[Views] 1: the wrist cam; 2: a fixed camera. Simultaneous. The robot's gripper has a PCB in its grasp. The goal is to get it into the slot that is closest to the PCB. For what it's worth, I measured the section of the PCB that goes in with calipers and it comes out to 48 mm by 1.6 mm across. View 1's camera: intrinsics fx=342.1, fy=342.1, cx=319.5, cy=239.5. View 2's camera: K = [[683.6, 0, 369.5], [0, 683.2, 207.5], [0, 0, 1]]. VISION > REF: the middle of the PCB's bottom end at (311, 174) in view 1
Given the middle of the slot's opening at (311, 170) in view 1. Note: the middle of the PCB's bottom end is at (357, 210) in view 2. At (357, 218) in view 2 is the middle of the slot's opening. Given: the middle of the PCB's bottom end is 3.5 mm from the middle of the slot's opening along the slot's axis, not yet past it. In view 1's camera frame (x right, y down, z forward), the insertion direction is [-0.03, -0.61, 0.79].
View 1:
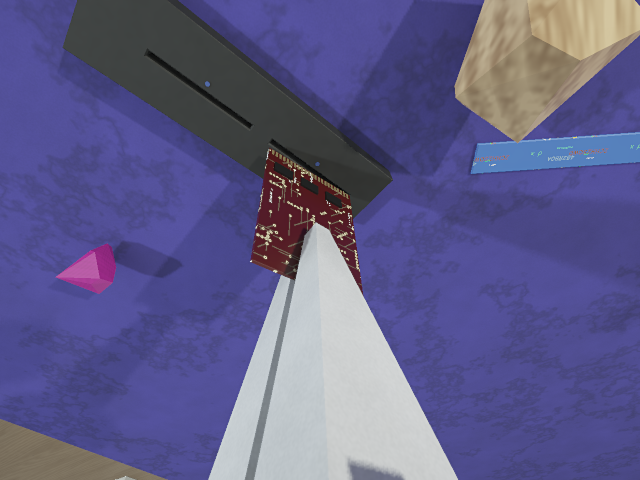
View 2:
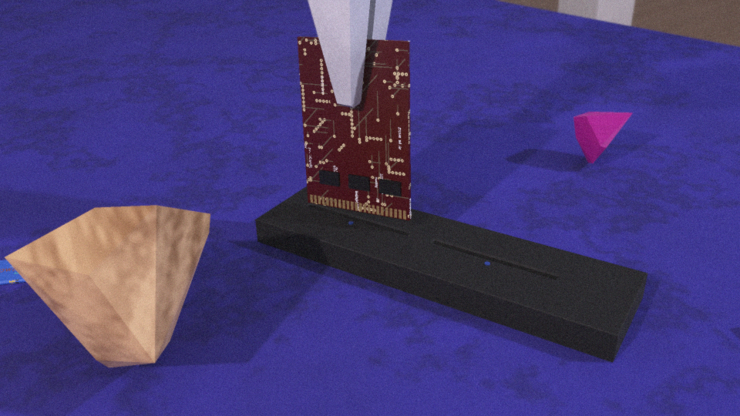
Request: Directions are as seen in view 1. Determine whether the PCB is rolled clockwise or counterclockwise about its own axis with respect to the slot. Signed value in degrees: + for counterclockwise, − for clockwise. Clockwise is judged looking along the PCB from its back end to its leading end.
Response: 3
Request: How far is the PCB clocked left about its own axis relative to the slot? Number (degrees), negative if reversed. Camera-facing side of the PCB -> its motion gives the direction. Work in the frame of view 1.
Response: 3
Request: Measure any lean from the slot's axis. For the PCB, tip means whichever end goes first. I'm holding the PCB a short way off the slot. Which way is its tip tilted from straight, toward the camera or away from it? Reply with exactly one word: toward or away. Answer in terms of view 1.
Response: toward
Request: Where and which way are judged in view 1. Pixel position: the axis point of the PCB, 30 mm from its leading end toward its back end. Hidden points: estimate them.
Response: (311, 213)
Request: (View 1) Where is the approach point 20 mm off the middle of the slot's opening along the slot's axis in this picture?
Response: (312, 190)
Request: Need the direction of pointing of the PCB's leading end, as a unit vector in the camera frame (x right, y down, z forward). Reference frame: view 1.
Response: [-0.02, -0.71, 0.70]
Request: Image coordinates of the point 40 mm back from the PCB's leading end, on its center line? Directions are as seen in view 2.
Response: (353, 114)
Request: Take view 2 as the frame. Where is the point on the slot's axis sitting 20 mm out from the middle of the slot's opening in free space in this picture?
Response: (355, 174)
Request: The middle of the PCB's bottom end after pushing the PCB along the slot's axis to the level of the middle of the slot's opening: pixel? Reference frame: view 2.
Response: (357, 218)
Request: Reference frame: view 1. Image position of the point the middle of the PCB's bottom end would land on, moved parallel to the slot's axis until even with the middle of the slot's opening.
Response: (311, 170)
